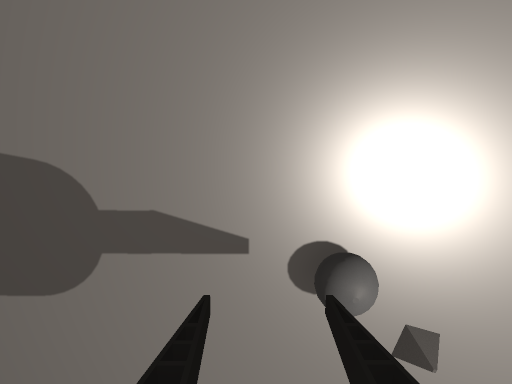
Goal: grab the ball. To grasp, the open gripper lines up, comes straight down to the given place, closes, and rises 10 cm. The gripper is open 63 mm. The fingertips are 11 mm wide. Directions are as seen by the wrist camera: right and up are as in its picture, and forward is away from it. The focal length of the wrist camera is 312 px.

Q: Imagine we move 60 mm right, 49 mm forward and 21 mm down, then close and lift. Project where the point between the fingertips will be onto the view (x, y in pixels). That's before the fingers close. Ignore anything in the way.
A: [349, 309]

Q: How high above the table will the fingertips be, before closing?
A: 27 mm

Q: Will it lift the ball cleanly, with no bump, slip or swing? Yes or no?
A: No

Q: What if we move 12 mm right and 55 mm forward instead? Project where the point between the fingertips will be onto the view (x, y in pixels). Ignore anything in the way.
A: [281, 276]

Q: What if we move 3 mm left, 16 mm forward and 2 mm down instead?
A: [261, 298]

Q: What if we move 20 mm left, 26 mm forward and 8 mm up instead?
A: [234, 276]

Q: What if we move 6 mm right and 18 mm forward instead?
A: [277, 293]
